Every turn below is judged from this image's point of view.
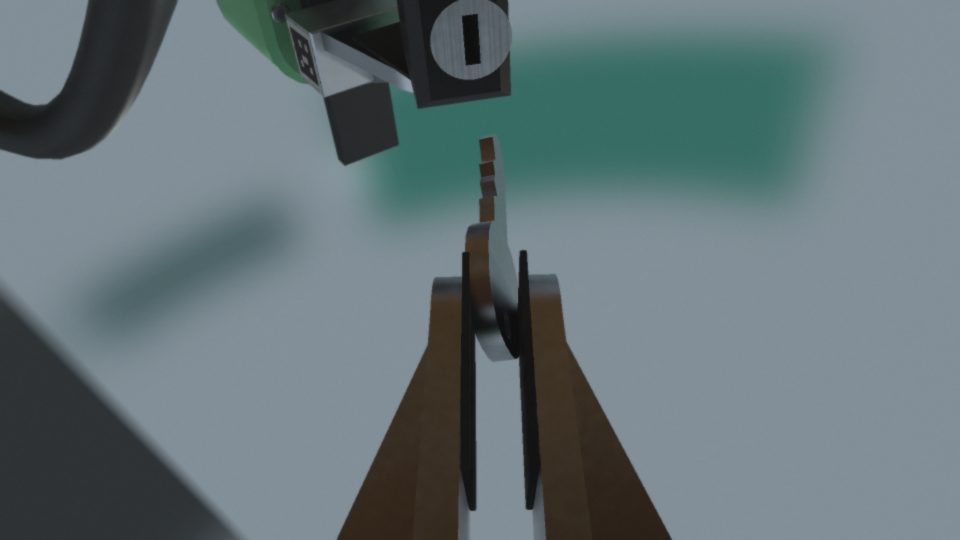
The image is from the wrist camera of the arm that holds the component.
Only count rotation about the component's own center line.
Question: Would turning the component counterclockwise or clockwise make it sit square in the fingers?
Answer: Clockwise
